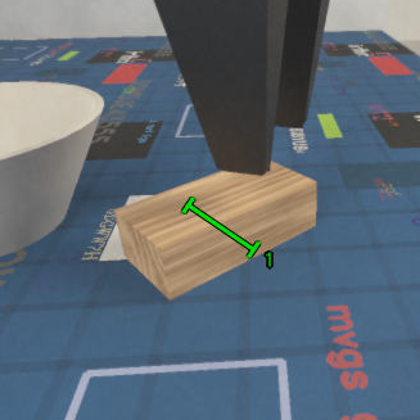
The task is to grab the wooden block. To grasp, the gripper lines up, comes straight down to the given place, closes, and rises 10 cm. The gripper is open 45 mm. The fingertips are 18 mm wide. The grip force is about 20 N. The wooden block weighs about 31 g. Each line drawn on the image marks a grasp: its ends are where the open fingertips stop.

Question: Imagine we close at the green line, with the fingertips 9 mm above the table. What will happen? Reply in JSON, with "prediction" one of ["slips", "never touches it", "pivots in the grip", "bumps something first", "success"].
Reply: {"prediction": "success"}
